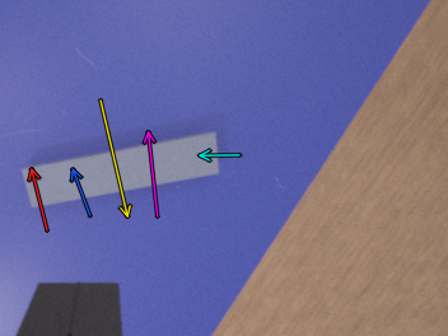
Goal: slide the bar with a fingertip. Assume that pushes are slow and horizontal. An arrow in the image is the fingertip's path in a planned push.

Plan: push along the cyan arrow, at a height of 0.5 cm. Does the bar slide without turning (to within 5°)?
Yes.
